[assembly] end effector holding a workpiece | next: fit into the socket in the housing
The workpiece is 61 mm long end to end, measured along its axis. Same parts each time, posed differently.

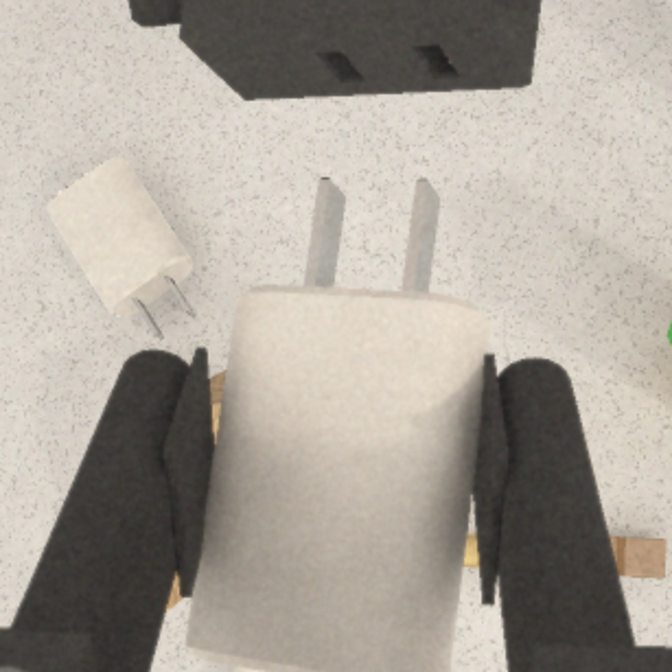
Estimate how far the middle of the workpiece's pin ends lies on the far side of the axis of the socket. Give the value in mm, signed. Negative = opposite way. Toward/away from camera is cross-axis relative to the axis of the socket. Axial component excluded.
4
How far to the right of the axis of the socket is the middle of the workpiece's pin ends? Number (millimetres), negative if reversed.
1
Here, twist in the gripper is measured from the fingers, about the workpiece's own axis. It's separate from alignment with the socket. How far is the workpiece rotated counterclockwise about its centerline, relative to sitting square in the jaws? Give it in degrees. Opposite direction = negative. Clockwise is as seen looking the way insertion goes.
17
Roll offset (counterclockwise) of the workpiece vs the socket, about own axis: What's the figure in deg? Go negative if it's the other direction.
-4
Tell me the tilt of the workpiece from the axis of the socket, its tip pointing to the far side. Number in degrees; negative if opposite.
0
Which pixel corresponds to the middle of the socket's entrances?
(388, 64)
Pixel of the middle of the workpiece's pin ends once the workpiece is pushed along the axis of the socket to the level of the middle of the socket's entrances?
(394, 80)

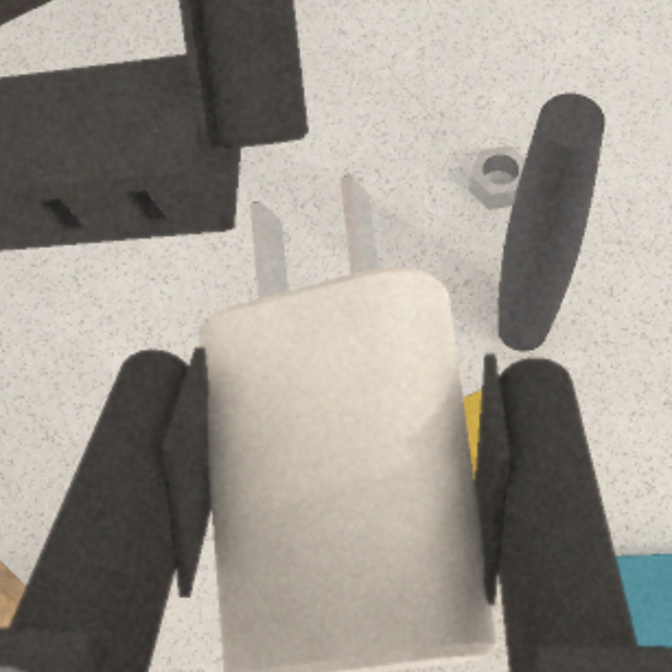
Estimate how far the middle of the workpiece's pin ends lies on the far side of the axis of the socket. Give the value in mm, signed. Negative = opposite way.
-14
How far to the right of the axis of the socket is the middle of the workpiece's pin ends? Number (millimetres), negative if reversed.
27
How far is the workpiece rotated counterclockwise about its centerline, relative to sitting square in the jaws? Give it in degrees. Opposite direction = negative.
21
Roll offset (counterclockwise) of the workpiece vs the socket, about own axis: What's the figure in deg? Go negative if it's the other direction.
9
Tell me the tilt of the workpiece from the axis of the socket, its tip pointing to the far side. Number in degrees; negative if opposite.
-3
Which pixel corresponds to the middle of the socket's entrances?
(104, 211)
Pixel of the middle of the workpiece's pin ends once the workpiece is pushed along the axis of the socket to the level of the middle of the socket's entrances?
(310, 180)

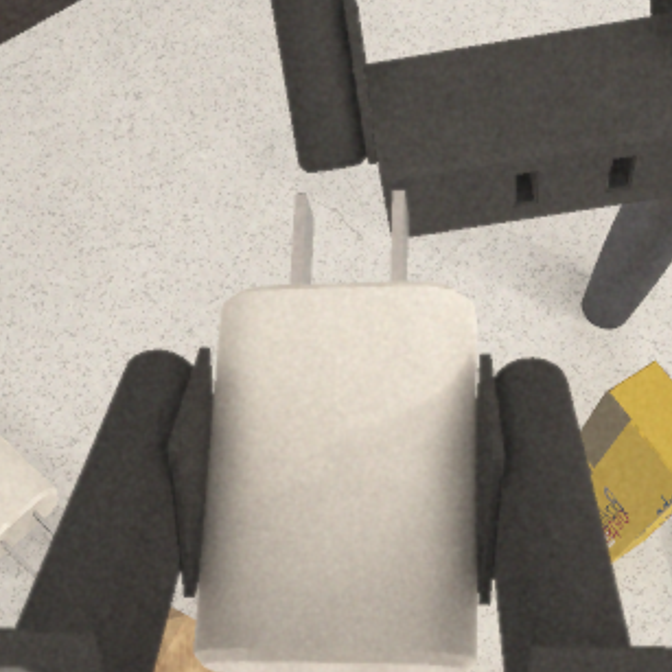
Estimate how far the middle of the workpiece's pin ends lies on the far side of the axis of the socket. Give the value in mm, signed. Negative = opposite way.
-7
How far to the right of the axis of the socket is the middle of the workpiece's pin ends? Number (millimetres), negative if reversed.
-29
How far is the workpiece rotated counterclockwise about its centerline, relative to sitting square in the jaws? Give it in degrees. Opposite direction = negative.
6
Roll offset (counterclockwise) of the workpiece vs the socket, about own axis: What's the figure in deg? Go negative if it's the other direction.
0
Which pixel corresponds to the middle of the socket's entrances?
(573, 182)
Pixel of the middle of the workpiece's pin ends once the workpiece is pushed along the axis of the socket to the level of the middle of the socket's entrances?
(351, 195)

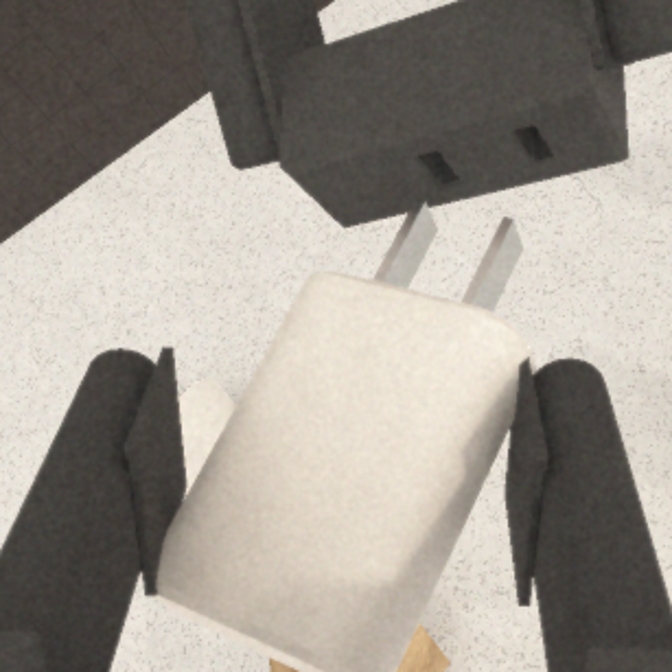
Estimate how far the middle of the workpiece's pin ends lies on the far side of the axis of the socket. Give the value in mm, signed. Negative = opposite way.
7
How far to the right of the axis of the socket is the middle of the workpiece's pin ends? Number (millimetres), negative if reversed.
-2
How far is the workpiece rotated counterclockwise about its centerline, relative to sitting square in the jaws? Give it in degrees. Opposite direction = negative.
20
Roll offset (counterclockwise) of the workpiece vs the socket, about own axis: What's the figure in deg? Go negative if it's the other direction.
-7
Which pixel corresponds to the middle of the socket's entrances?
(485, 158)
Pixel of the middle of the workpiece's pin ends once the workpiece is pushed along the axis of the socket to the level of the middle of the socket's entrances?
(470, 188)

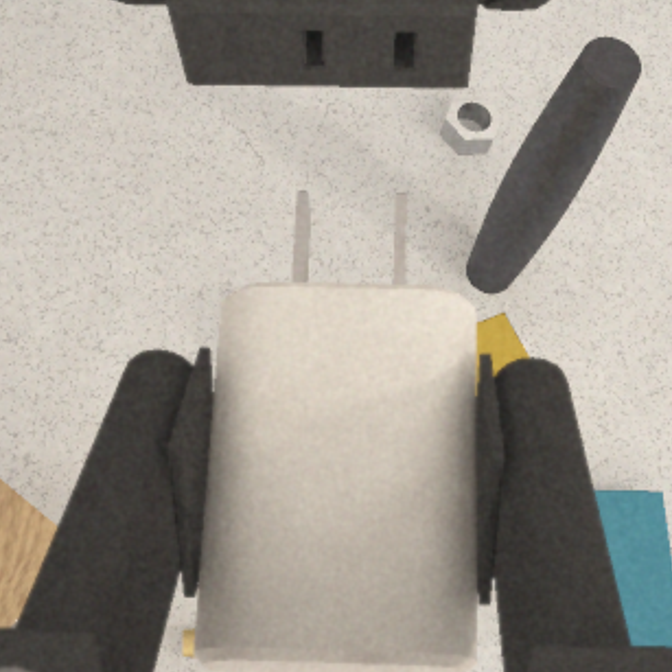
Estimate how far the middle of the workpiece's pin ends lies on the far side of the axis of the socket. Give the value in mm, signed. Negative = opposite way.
0
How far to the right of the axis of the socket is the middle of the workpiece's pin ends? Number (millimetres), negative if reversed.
0
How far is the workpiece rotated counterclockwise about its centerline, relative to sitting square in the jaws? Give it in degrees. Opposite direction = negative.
0
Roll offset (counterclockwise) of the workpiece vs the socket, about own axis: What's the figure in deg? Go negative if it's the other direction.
0
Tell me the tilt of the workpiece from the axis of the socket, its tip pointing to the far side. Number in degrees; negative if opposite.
0
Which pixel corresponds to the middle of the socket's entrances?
(358, 51)
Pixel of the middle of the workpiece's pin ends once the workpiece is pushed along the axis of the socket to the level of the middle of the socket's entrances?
(358, 51)

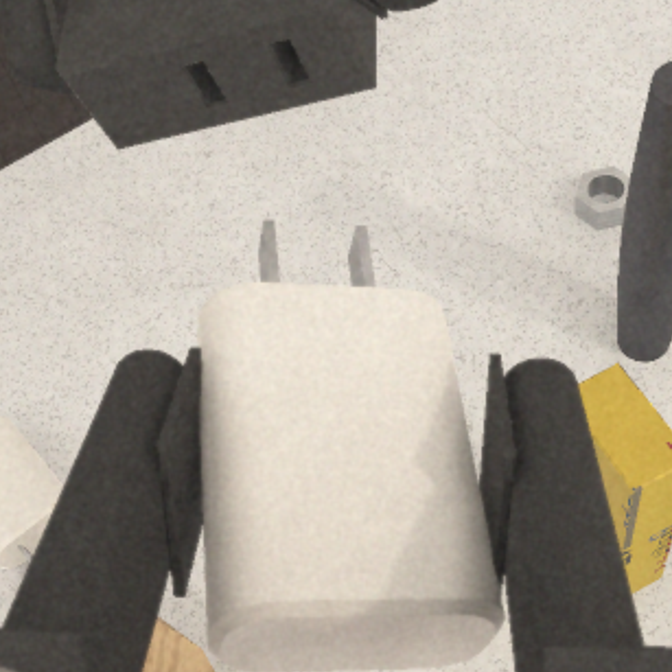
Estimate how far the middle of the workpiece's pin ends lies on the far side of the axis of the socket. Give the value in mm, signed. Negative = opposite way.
9
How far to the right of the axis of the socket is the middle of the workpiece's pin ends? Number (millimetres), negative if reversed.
10
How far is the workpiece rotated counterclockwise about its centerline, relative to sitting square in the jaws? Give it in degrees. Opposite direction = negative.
-11
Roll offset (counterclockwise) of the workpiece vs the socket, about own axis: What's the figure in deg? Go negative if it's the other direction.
-30
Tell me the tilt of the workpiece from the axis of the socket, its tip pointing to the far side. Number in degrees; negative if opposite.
8
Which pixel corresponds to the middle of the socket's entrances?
(247, 74)
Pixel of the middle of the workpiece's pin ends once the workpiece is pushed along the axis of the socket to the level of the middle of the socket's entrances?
(315, 127)

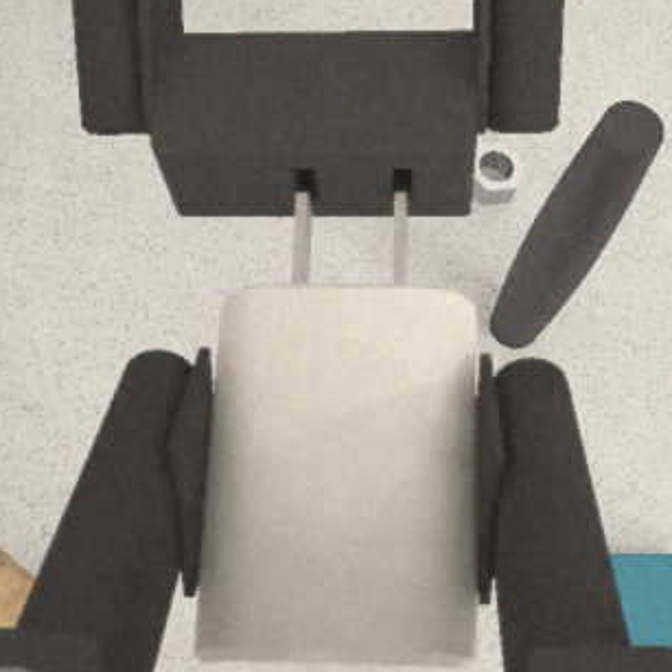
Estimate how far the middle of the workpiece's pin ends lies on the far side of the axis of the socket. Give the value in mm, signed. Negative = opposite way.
0
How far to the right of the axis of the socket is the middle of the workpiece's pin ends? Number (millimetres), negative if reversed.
0
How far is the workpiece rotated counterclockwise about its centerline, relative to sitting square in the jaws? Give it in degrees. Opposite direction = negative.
2
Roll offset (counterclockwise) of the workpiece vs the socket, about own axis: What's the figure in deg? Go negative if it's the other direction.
0
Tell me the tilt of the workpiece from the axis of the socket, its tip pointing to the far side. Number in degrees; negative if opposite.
0
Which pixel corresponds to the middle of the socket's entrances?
(353, 185)
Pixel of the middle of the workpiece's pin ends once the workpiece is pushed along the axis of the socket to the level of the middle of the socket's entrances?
(353, 185)

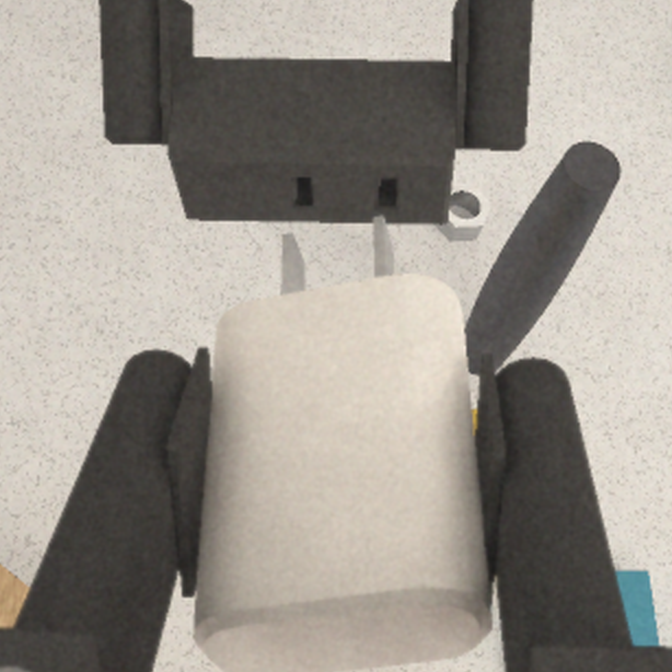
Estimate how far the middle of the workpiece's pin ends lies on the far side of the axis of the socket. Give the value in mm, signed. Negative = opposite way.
-8
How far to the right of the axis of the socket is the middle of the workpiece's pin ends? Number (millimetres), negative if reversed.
-1
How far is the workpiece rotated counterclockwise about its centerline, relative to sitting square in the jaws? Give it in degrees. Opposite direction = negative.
13
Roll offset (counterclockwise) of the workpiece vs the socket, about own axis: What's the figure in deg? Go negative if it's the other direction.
13
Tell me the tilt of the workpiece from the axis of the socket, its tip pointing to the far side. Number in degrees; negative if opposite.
14
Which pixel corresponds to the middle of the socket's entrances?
(345, 194)
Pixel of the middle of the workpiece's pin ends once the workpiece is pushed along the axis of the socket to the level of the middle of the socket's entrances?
(341, 162)
